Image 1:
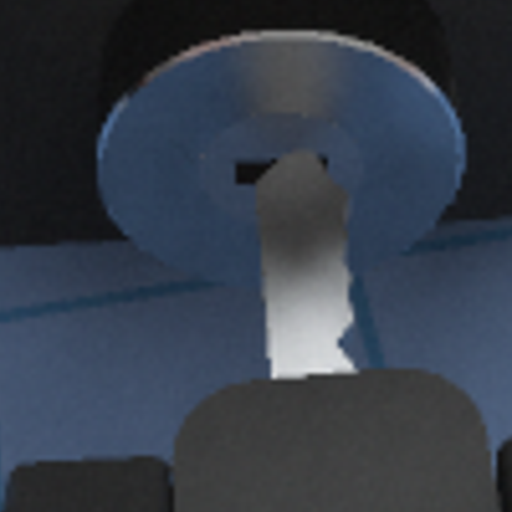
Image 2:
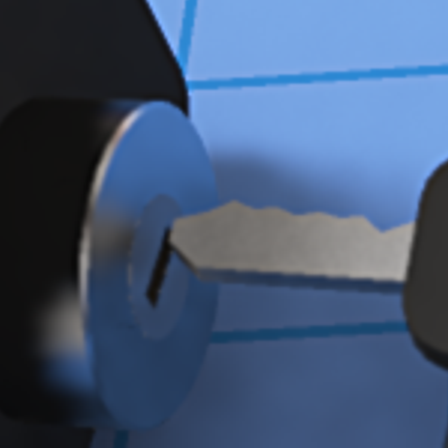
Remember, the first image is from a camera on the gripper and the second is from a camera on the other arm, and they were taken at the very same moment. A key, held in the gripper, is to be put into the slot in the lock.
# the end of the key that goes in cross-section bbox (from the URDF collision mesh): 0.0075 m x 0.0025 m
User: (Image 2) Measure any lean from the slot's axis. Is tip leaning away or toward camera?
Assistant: toward

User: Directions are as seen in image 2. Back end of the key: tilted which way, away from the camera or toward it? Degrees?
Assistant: Away from the camera, 4°

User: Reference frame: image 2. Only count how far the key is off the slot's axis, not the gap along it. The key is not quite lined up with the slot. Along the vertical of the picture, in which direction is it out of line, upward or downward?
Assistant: Upward

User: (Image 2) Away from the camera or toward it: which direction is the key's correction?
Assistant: Away from the camera.

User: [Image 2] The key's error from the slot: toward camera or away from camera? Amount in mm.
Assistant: Toward camera, 1.7 mm.

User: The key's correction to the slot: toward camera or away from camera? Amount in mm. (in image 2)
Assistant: Away from camera, 1.7 mm.
